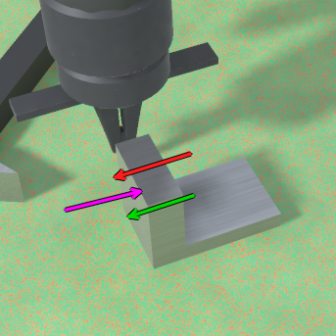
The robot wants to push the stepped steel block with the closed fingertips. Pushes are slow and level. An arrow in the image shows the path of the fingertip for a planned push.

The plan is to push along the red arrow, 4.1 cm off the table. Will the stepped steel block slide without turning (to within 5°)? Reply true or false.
false
